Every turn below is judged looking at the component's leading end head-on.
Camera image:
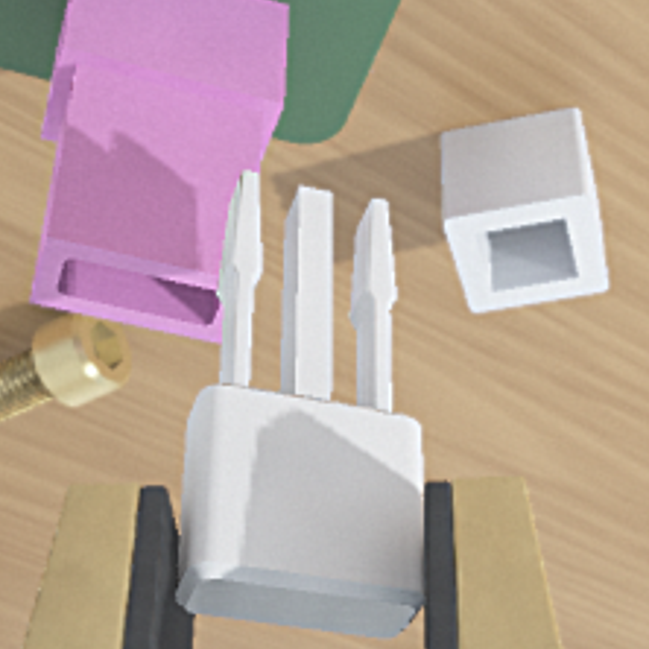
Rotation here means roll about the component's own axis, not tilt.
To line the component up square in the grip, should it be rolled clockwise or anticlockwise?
clockwise
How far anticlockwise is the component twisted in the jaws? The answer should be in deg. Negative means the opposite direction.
+20
